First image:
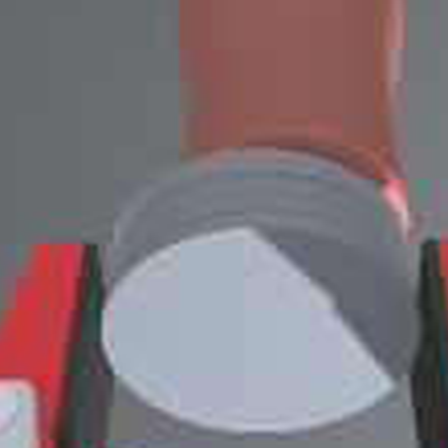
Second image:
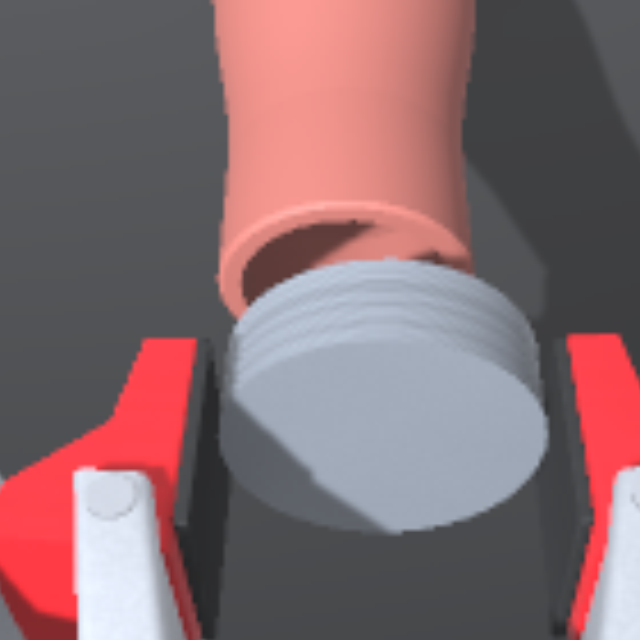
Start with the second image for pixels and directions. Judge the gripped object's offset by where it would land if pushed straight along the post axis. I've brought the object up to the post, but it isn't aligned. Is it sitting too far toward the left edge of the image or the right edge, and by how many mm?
The right edge, 3.8 mm

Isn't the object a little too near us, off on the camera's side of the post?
No

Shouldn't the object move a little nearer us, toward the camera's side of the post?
Yes

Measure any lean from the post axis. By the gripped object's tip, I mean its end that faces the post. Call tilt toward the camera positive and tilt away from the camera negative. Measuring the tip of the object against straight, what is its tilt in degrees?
-6°

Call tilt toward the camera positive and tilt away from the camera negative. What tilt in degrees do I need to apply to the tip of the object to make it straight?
+6°

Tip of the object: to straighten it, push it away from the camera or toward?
Toward
